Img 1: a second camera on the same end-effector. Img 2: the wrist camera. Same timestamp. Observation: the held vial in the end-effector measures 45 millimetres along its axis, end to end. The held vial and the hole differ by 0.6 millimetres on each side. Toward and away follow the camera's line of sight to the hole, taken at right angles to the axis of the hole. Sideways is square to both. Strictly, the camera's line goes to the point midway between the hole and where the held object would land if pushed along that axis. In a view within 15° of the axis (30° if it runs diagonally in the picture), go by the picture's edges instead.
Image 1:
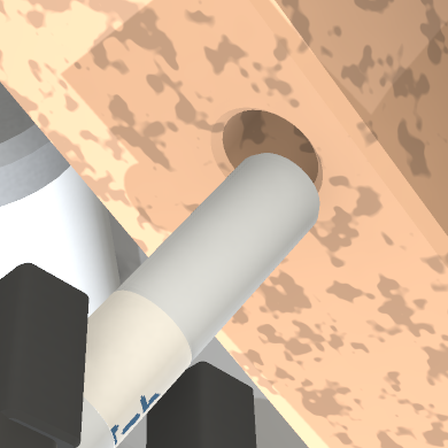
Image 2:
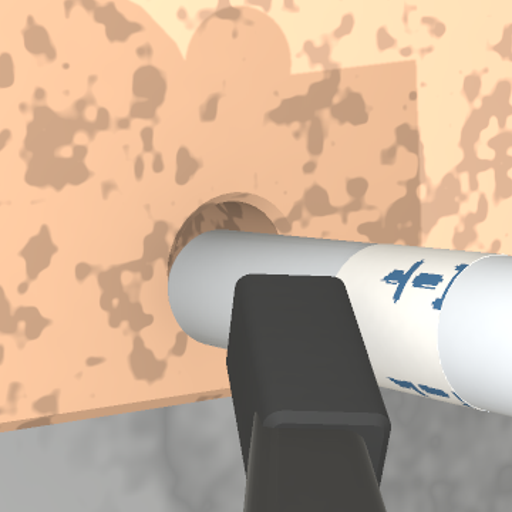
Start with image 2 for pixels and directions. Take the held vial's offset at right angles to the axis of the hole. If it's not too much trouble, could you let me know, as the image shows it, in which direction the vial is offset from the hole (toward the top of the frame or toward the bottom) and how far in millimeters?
Toward the bottom of the frame, 2.3 mm
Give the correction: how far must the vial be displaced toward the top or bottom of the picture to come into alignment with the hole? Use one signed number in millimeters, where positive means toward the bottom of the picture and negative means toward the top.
-2.3 mm
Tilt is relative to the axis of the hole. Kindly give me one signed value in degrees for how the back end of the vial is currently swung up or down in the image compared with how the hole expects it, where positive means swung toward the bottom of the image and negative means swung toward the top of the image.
-8°
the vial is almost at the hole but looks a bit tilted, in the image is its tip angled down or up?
its tip is angled down.
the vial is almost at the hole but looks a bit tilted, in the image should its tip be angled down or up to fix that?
its tip should be angled up.
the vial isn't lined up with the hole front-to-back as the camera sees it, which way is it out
forward, toward the camera
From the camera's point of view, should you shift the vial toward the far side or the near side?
The far side
